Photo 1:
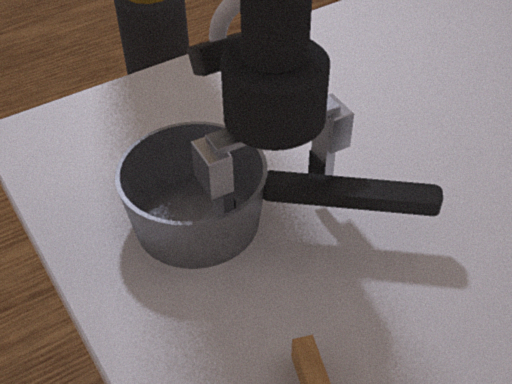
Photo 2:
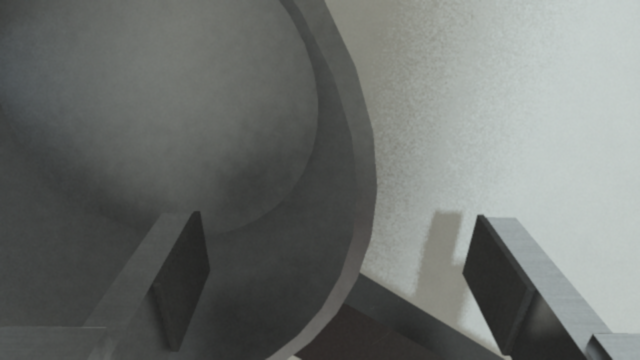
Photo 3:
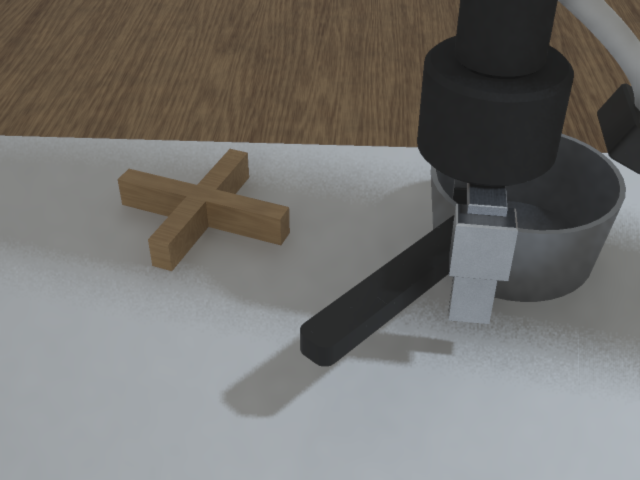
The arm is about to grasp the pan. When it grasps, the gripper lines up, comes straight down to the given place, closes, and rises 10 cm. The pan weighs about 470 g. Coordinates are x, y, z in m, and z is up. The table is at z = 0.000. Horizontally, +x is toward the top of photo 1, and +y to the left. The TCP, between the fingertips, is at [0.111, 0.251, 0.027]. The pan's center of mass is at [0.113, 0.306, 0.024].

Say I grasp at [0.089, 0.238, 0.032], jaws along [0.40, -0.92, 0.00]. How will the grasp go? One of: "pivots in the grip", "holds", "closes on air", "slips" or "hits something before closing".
hits something before closing
